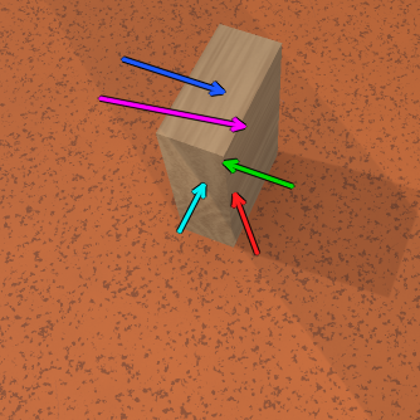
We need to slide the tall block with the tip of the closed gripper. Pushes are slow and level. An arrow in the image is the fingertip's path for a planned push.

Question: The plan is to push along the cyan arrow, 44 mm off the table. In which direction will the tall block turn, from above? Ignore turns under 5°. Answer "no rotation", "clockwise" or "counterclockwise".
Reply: no rotation
